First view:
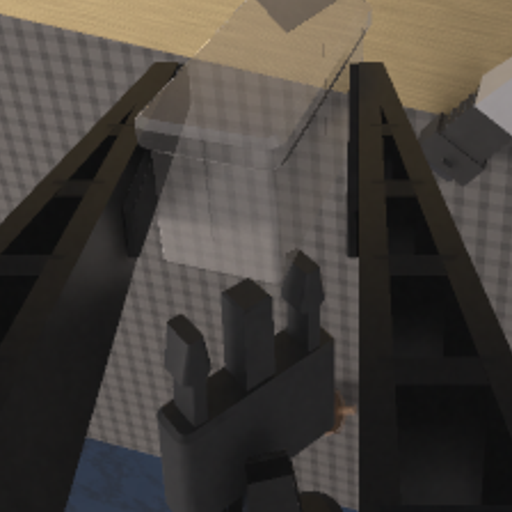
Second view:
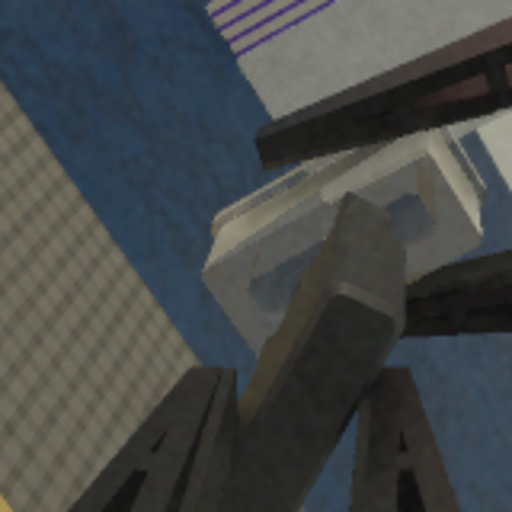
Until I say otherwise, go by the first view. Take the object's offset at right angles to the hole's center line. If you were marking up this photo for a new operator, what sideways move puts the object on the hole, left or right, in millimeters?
Right, 6.0 mm
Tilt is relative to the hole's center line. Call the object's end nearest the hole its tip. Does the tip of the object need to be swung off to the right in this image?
No.
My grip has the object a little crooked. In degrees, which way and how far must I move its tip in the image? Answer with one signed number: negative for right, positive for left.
2°
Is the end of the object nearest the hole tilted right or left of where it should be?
right
